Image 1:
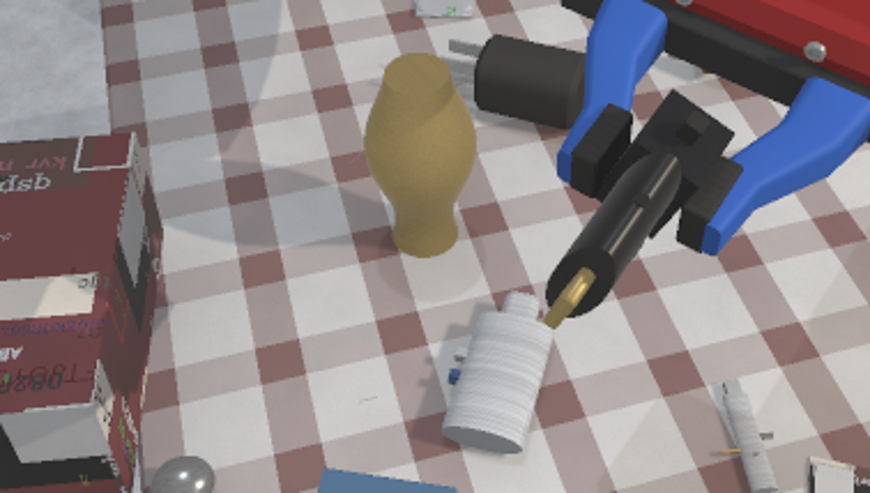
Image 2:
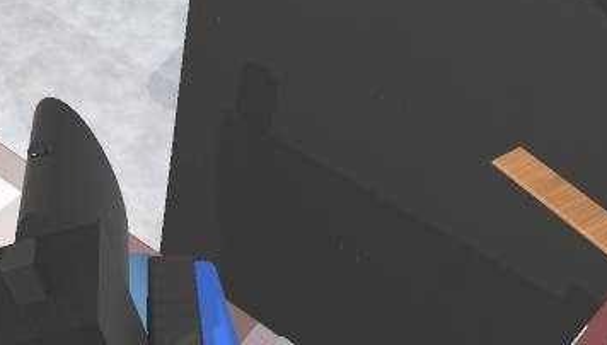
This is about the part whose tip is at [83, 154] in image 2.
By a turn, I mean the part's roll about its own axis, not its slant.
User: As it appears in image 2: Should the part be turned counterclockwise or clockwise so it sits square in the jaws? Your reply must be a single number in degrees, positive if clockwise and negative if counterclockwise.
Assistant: 18
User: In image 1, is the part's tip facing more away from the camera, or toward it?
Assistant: toward
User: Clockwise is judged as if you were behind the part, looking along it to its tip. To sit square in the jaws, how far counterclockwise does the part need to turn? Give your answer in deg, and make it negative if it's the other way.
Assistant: -18
